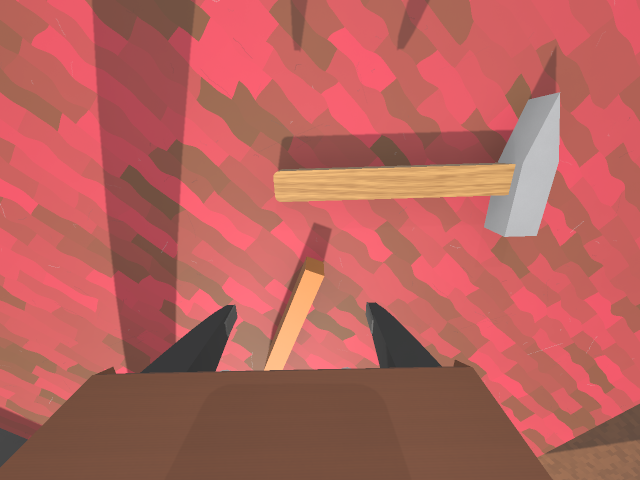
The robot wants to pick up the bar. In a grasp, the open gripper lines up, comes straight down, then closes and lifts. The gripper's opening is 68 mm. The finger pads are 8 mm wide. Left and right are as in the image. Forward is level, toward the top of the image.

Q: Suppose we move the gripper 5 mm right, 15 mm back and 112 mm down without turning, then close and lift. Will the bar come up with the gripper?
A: No
